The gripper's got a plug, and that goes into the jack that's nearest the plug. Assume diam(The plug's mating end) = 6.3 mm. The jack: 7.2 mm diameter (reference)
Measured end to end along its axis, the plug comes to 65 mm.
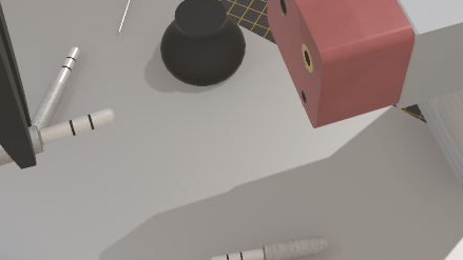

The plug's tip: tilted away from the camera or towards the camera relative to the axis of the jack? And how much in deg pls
Away, 1.6 degrees

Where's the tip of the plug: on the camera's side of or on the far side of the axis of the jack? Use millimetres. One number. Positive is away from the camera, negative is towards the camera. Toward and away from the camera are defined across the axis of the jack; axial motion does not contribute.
-0.8

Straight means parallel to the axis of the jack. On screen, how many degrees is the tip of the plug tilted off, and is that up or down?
2.3°, up

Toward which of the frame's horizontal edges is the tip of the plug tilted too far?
Toward the top edge
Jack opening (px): (307, 58)
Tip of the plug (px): (114, 114)
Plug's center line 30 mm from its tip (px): (39, 138)
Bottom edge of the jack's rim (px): (309, 66)
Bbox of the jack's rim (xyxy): [304, 50, 310, 66]
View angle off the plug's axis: 88.4 degrees
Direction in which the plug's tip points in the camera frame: [0.92, -0.27, 0.27]
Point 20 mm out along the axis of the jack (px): (263, 70)
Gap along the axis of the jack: 84.5 mm
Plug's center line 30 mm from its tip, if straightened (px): (39, 135)
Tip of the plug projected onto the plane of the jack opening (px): (308, 60)
